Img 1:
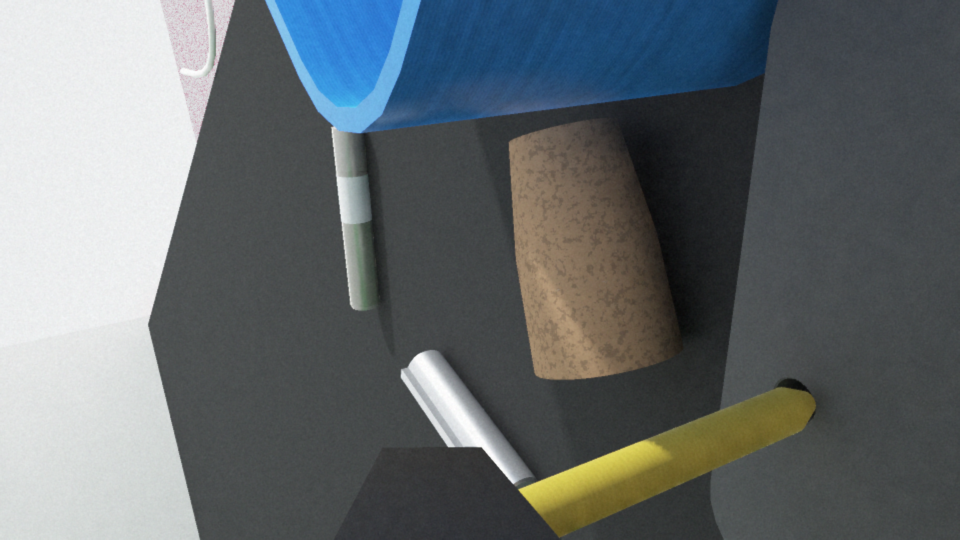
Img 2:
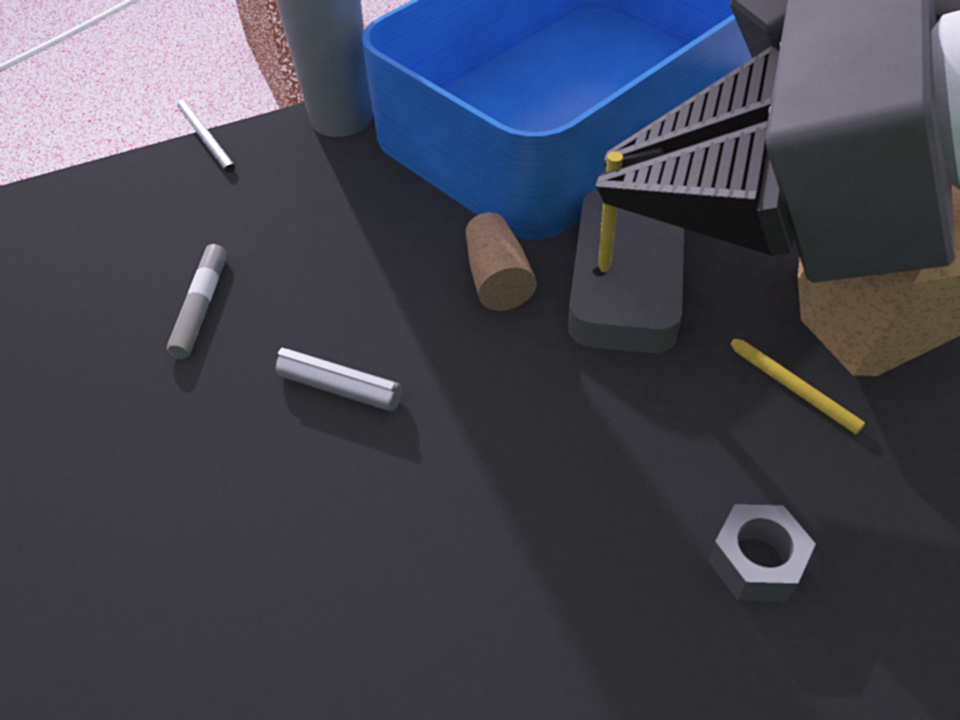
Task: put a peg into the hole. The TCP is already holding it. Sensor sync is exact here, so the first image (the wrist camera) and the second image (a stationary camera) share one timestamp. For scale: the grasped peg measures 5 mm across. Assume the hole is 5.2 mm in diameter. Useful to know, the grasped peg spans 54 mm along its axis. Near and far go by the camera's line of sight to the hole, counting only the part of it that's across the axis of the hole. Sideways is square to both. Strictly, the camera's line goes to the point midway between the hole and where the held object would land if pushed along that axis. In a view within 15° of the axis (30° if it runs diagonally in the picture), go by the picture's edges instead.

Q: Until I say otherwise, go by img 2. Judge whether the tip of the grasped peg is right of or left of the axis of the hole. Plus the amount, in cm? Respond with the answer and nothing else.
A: Right, 0.16 cm
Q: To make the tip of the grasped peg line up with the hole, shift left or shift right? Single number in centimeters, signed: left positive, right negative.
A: 0.16
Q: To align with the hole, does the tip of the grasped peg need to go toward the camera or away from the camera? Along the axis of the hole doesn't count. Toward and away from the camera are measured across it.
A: Toward
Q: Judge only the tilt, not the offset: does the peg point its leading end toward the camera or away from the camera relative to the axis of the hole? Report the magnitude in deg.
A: 0°
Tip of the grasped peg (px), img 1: x=805, y=402
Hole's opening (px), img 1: x=793, y=401
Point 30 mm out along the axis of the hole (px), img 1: x=576, y=492
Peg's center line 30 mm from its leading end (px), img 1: x=585, y=494
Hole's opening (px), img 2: x=599, y=271
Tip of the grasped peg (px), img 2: x=604, y=269
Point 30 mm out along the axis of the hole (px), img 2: x=605, y=212
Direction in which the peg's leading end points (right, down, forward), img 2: [0.04, 0.63, 0.78]
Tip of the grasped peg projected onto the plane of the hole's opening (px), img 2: x=604, y=270
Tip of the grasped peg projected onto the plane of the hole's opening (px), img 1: x=806, y=401
